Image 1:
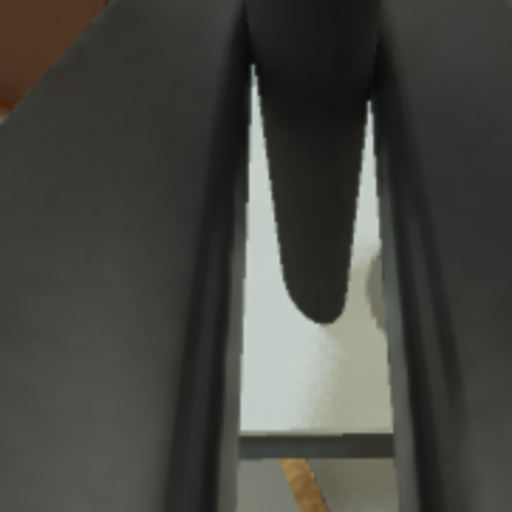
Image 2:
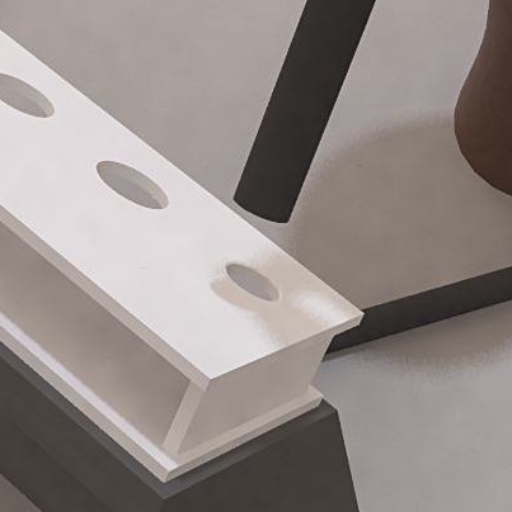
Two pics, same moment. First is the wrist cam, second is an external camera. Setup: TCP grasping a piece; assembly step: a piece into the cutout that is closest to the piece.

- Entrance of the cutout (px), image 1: (400, 289)
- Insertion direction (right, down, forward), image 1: [0.00, 0.29, 0.96]
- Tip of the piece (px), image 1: (313, 279)
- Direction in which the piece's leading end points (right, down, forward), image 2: [-0.39, 0.82, 0.42]
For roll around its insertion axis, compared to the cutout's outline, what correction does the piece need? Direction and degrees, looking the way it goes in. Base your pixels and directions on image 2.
Clockwise 21°
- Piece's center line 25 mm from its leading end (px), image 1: (313, 224)
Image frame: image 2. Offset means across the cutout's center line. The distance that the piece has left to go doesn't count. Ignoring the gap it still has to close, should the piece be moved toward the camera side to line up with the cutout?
No
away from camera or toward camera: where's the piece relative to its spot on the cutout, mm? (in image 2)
toward camera, 9 mm
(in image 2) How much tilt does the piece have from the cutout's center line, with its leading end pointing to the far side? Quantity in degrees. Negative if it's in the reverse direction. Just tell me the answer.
-1
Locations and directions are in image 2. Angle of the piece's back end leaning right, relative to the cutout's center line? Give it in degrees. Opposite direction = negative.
-2
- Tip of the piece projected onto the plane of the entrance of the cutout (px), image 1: (314, 301)
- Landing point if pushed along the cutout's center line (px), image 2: (221, 297)
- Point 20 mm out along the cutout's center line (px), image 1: (411, 263)
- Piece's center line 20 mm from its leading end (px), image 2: (301, 103)
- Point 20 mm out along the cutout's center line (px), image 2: (295, 188)
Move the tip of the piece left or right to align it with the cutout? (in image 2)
Right
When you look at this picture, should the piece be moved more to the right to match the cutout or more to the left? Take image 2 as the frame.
right
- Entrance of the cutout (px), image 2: (253, 280)
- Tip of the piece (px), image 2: (261, 208)
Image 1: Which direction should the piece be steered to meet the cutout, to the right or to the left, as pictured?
It should be steered to the right.
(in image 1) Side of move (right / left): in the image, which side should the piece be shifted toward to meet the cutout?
Right
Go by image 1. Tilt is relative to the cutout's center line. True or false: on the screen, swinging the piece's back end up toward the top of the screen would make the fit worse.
True
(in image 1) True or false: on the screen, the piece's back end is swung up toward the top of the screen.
True
